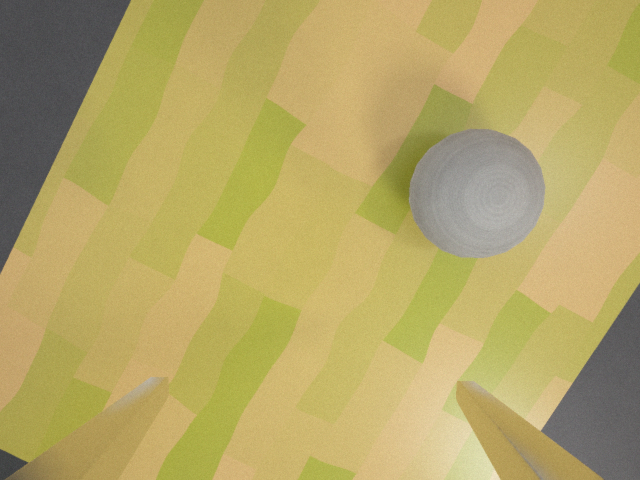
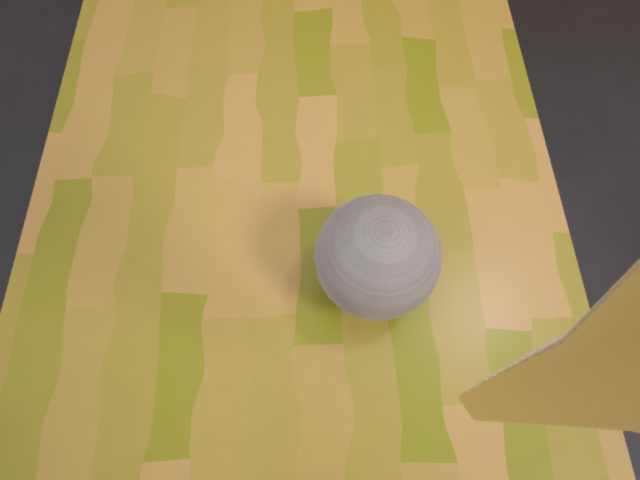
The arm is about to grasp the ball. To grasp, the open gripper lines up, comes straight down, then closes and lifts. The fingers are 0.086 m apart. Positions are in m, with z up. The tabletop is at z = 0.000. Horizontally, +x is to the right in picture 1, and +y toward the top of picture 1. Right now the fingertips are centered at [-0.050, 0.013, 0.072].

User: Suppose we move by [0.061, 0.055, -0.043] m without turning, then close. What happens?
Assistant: It's held firmly, and lifts cleanly.
